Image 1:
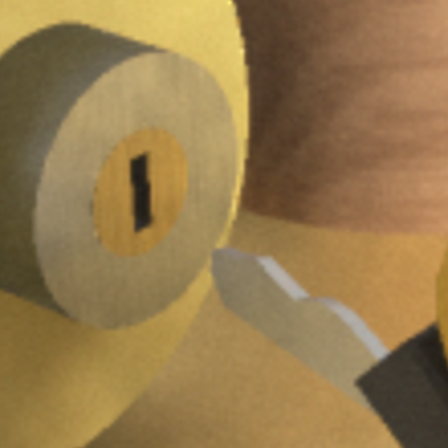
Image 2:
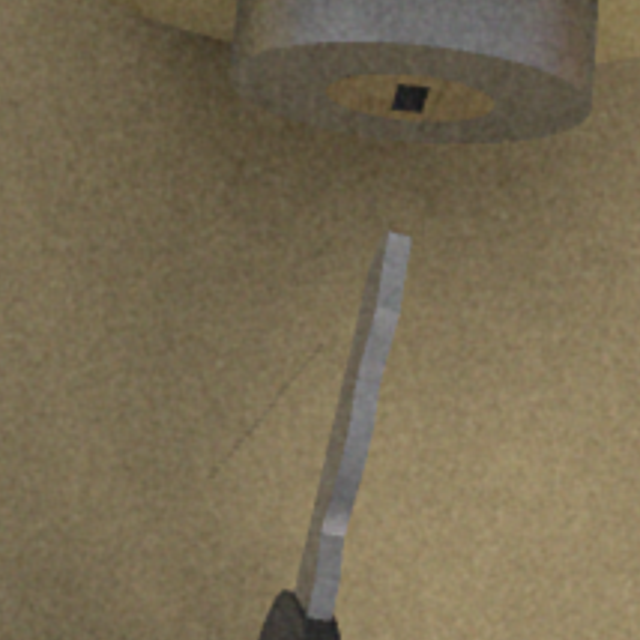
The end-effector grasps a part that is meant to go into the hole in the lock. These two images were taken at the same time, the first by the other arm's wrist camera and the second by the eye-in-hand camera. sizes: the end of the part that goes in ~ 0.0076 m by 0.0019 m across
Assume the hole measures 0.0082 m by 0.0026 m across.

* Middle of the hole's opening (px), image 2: [410, 98]
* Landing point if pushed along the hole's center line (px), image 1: [144, 230]

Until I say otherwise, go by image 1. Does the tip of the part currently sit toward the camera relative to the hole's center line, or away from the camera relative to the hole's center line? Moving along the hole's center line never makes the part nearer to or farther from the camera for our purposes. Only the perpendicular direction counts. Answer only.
Away

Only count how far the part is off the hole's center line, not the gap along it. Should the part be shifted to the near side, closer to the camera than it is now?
Yes
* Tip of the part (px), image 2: [397, 234]

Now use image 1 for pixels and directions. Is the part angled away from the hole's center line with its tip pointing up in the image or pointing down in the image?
Up
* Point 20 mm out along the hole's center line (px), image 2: [388, 348]
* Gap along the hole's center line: 10 mm

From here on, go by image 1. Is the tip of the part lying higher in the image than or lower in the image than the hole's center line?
Lower

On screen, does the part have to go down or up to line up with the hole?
Up
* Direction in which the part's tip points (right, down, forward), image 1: [-0.69, -0.48, 0.54]
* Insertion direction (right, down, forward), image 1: [-0.79, -0.31, 0.53]

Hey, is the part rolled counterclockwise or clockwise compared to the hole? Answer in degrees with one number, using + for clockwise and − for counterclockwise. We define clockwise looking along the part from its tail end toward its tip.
9
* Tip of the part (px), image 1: [218, 257]
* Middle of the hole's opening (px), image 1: [140, 192]
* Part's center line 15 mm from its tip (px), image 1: [317, 327]
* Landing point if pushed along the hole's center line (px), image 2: [408, 112]
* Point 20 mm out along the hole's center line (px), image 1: [288, 246]
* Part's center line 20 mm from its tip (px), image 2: [341, 477]

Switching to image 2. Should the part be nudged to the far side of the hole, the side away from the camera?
No

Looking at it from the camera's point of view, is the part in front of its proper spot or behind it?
behind
